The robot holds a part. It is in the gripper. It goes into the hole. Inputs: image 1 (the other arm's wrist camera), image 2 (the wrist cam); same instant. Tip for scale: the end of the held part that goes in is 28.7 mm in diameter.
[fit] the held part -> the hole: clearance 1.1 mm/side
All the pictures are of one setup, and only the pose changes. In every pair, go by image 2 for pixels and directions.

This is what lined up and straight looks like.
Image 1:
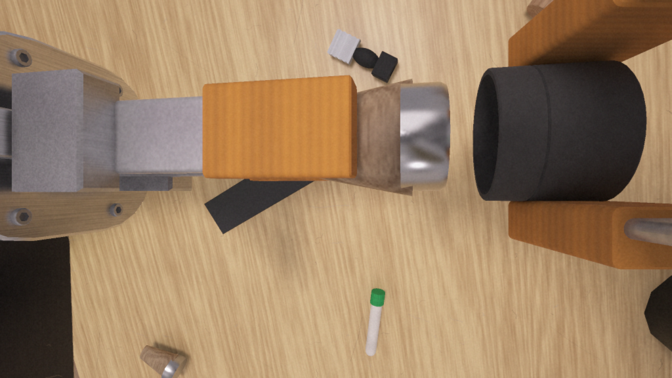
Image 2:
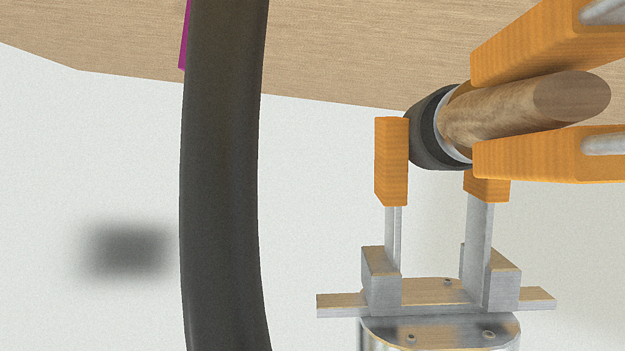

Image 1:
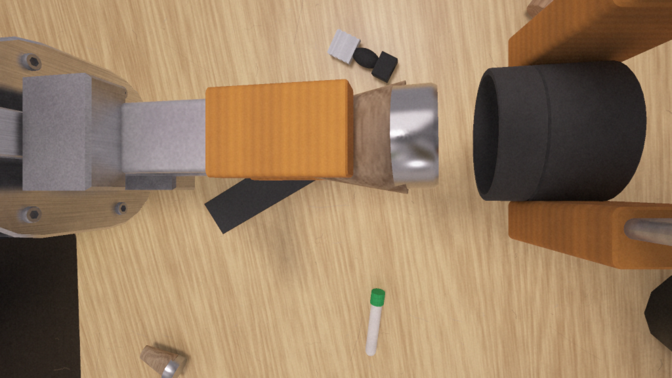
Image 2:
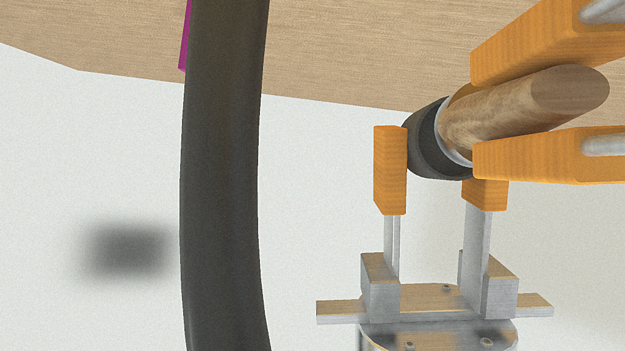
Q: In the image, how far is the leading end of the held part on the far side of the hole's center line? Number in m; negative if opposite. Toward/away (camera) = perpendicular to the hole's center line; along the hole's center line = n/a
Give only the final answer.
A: 0.0011
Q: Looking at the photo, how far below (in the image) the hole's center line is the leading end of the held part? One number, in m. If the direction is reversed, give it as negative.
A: -0.0022
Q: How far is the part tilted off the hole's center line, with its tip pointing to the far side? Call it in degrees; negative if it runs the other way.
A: 0
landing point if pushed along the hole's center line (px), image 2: [459, 131]
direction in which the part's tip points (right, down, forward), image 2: [0.02, 0.05, 1.00]

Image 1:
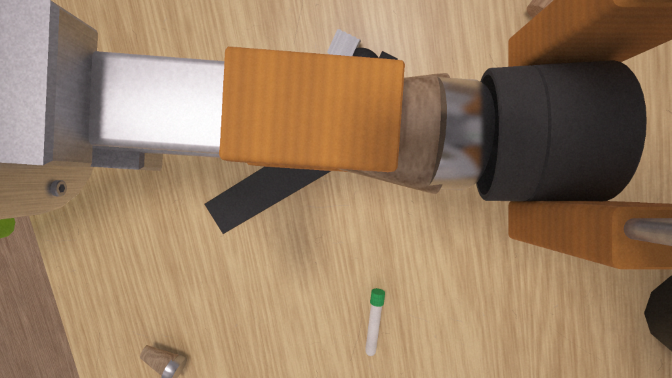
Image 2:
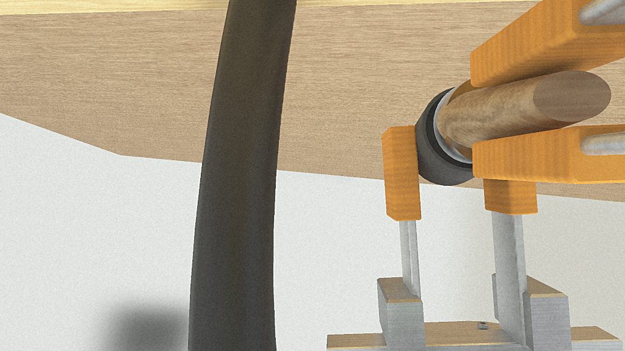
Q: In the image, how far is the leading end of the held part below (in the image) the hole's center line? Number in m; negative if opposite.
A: -0.0002
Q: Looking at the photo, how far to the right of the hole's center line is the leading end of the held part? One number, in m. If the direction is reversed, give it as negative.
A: 0.0000
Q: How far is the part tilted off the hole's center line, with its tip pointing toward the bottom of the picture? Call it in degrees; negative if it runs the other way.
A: -13
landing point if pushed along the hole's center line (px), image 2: [468, 127]
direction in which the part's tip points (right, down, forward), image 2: [0.00, -0.02, 1.00]

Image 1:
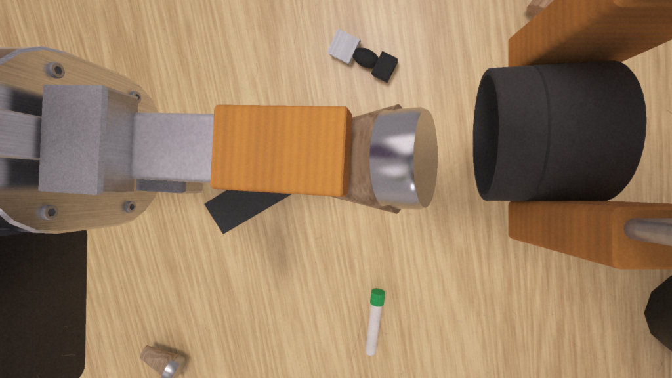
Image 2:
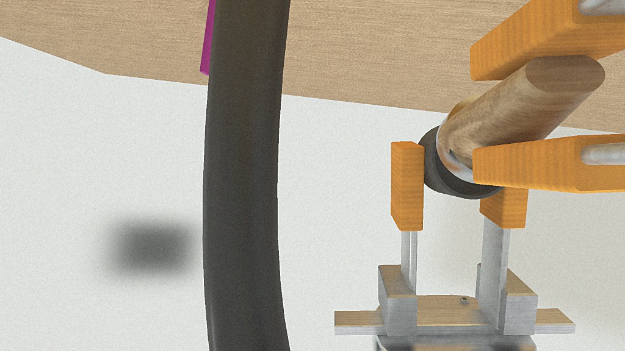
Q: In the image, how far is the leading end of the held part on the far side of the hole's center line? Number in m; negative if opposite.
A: -0.0051
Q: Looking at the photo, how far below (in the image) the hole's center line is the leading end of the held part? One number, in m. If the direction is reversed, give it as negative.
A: -0.0041
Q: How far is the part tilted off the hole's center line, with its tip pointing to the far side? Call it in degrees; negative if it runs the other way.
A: -3
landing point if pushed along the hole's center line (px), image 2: [460, 148]
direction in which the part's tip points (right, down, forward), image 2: [0.04, 0.27, 0.96]
